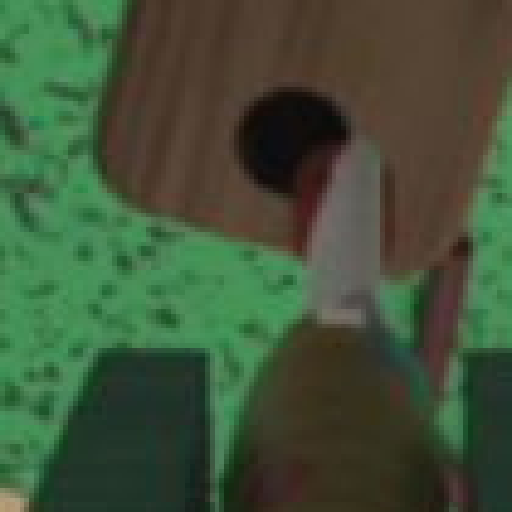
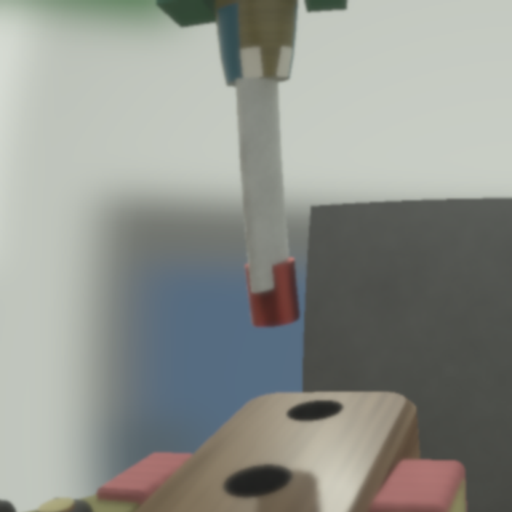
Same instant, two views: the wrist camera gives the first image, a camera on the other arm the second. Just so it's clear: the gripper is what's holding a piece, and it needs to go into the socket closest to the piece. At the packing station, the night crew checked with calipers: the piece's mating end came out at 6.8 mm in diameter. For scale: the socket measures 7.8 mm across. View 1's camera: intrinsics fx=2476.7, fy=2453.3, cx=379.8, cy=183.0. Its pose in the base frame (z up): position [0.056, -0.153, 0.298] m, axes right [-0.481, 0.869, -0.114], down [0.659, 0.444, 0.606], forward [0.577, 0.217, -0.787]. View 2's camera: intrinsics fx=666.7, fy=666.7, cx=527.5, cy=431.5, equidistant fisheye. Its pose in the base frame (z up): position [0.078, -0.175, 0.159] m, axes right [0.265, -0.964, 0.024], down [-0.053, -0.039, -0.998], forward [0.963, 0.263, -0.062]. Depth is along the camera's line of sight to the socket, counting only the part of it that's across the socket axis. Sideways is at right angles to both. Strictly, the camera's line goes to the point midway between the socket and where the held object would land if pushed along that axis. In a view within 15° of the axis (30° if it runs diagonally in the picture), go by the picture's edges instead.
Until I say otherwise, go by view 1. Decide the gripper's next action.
Move the piece 3.7 mm to the left and 1.4 mm away from the viewer. Then slide it straight in.
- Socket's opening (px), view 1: x=293, y=142
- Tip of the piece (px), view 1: x=344, y=189
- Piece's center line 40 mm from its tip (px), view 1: x=336, y=436
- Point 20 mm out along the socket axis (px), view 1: x=283, y=235
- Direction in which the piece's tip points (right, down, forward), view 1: [0.00, -0.32, 0.95]
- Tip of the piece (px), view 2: x=276, y=321
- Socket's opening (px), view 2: x=314, y=410
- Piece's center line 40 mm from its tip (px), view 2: x=256, y=27
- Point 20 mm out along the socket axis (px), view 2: x=299, y=273
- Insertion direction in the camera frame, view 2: [0.00, 0.92, 0.40]
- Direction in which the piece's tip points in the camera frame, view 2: [0.01, 0.92, 0.40]
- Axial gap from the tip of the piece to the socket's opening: 13.9 mm
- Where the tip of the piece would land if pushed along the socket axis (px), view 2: x=288, y=415
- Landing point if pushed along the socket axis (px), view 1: x=346, y=128
